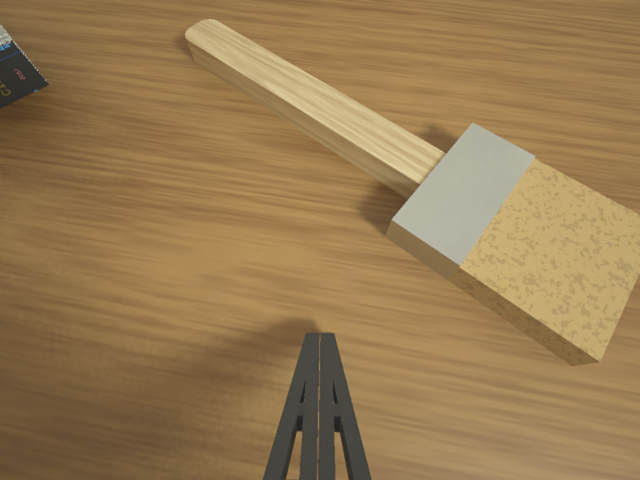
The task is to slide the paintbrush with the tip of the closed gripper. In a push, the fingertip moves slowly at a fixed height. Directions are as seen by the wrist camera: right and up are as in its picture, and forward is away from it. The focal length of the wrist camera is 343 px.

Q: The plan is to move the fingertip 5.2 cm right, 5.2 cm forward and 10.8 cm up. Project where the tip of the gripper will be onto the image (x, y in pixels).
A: (434, 70)

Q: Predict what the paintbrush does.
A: It slides, and turns clockwise by about 35° (seen from above).
